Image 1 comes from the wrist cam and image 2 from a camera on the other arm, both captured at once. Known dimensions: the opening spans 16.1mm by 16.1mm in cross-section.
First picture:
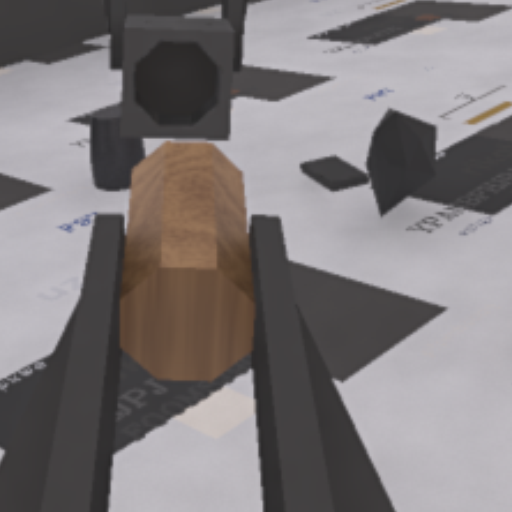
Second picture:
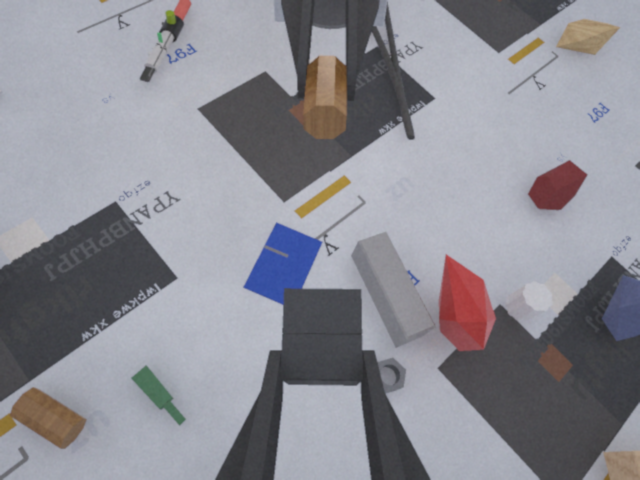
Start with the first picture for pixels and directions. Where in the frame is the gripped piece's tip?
(186, 190)
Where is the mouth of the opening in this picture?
(177, 84)
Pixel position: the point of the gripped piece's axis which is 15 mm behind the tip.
(186, 254)
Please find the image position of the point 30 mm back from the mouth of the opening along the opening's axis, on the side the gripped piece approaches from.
(180, 115)
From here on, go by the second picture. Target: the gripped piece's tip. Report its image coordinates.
(324, 122)
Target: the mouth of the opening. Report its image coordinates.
(323, 297)
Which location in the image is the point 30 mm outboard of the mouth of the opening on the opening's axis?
(324, 203)
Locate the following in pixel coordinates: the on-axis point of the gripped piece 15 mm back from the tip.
(325, 95)
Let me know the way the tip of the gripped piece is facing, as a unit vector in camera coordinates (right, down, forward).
[-0.04, 0.81, -0.58]
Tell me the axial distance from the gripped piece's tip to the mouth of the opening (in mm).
62
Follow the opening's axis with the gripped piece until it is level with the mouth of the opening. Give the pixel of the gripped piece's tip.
(322, 300)
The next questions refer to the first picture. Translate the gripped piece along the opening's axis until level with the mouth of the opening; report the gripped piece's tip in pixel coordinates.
(177, 104)
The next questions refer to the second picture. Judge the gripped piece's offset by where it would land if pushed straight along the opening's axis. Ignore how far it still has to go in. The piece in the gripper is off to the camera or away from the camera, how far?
Away from the camera, 4 mm.
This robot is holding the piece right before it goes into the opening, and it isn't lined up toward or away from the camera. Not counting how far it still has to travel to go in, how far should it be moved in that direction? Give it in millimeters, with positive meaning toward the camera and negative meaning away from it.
+4 mm
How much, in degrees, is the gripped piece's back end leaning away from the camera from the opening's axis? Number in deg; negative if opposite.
16
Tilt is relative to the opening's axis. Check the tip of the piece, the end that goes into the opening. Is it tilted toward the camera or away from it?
Toward the camera
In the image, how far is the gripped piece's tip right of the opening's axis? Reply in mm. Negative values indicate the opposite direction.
0
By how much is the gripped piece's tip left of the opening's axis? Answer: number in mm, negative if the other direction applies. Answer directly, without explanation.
0
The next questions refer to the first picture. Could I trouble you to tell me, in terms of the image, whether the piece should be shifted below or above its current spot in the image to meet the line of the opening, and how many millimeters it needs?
Above, 4 mm
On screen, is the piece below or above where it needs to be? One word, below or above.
below
